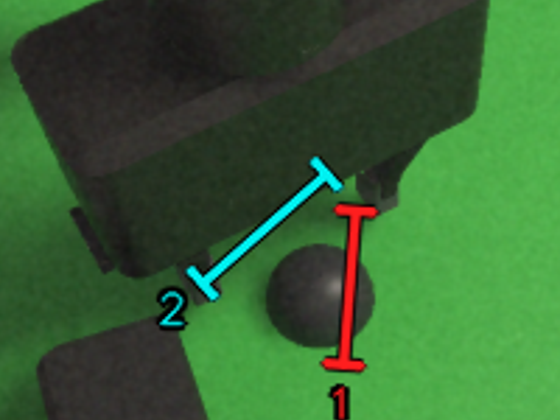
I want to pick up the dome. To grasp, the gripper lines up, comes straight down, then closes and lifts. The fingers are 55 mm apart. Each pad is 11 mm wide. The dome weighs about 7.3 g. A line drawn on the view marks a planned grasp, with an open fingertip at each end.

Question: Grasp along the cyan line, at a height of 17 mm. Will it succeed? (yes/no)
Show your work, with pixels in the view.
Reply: Open fingertips: (202, 283) and (326, 174)
Way in: clear.
Between the pads: nothing. They close 12 mm to the side of it.
Answer: no
